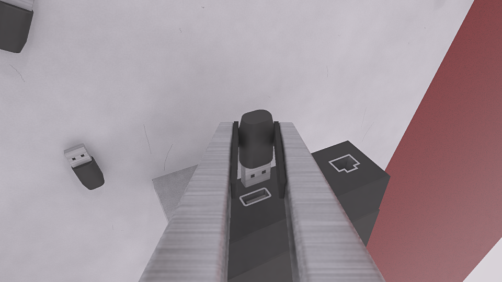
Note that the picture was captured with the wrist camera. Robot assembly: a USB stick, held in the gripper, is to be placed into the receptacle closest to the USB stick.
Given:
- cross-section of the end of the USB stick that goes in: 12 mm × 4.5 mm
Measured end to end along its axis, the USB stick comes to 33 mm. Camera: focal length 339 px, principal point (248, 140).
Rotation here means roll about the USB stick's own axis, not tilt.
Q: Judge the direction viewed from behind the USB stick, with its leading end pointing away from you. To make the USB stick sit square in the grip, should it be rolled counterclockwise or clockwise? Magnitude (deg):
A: Clockwise, 27°

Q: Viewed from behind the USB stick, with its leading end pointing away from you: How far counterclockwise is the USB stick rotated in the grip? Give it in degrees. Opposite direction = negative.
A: 27

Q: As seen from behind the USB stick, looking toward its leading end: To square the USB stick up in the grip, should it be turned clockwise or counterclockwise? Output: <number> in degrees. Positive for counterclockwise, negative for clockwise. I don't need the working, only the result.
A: -27
